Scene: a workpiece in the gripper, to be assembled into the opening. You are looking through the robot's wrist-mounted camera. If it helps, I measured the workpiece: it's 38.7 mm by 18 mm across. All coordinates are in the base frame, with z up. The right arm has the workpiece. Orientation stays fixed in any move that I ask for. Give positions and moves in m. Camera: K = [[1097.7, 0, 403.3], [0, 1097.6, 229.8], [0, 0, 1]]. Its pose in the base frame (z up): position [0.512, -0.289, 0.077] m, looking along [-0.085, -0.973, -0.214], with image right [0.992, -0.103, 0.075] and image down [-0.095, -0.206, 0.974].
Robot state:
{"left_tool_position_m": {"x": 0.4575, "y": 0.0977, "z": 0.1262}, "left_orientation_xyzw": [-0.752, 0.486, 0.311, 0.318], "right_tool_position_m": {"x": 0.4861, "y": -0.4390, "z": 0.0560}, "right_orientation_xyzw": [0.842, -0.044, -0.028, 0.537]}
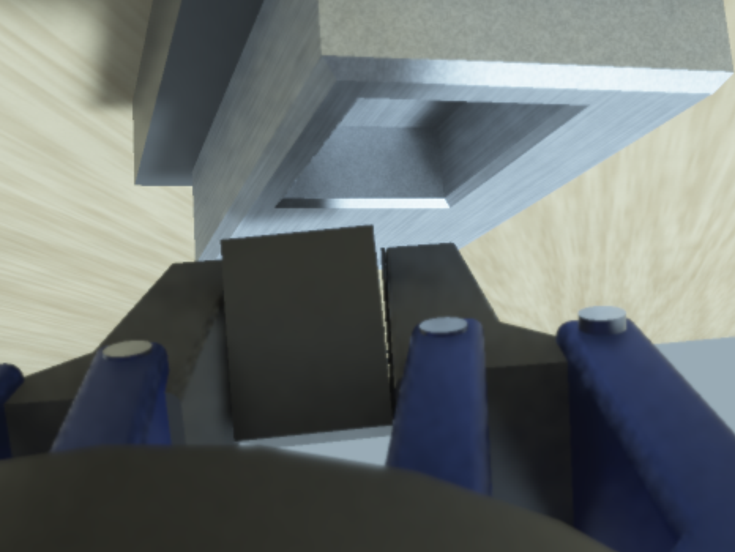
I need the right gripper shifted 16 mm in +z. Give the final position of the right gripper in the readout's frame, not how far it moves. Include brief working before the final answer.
Now at {"x": 0.4861, "y": -0.4390, "z": 0.0560}
Move by {"x": 0.0000, "y": 0.0000, "z": 0.0160}
x: 0.4861 + 0.0000 = 0.4861
y: -0.4390 + 0.0000 = -0.4390
z: 0.0560 + 0.0160 = 0.0720
Answer: {"x": 0.4861, "y": -0.4390, "z": 0.0720}
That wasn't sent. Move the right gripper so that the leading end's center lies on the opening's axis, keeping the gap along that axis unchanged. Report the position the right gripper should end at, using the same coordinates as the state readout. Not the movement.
{"x": 0.5011, "y": -0.4349, "z": 0.0560}
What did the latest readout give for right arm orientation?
[0.842, -0.044, -0.028, 0.537]
